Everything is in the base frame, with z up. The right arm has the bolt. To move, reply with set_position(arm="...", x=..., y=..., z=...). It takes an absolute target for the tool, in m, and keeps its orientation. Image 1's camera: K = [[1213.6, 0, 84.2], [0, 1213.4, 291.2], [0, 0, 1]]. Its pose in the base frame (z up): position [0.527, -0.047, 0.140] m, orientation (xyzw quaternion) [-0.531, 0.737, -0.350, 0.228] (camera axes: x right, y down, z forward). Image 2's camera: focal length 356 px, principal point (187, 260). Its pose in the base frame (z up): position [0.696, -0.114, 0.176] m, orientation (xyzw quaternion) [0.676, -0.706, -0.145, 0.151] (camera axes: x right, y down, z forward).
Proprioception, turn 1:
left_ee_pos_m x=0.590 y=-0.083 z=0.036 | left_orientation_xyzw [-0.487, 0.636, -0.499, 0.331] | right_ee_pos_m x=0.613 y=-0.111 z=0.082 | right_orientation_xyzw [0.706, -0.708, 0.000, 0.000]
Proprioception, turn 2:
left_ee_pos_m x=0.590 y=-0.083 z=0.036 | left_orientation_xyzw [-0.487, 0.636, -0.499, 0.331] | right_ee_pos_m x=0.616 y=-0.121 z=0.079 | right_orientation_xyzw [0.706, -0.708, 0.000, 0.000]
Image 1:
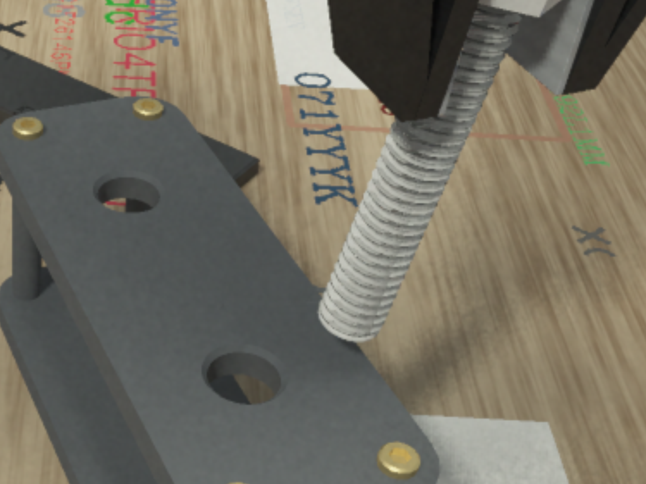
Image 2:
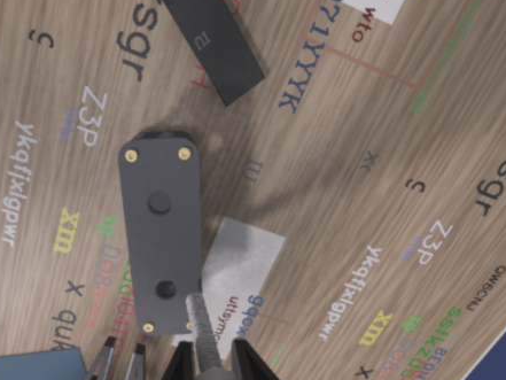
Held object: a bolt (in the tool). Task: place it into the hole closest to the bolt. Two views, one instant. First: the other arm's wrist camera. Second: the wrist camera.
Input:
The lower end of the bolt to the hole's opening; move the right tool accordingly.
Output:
set_position(arm="right", x=0.617, y=-0.109, z=0.072)
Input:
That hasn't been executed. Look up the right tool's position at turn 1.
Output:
x=0.613 y=-0.111 z=0.082
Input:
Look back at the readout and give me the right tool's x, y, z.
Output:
x=0.616 y=-0.121 z=0.079
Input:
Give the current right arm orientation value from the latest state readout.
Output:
[0.706, -0.708, 0.000, 0.000]
